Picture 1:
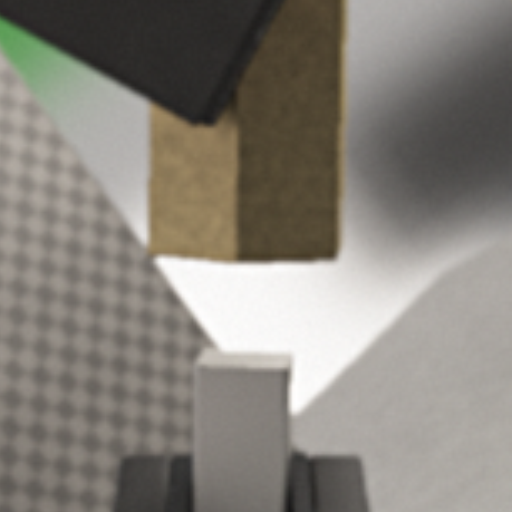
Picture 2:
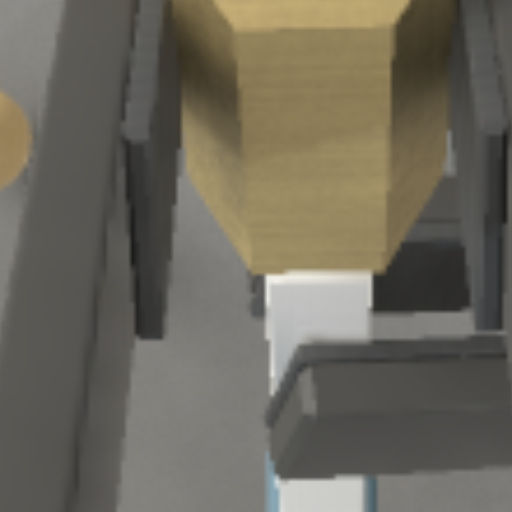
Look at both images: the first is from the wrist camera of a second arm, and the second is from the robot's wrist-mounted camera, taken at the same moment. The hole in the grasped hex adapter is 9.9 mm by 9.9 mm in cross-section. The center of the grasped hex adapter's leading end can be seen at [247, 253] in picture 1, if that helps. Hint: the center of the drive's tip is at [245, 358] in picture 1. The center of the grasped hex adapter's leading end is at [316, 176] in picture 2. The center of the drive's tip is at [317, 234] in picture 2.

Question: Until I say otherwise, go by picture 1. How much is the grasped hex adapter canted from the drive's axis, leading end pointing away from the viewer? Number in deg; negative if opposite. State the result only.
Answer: 0
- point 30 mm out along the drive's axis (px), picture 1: [250, 66]
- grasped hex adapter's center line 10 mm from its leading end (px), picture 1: [249, 155]
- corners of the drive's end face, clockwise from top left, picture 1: [206, 348], [294, 351], [287, 368], [193, 365]
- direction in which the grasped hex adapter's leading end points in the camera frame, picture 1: [-0.02, 0.99, 0.11]
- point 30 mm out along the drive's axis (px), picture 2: [314, 57]
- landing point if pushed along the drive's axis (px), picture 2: [317, 234]
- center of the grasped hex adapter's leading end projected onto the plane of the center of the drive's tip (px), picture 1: [245, 358]
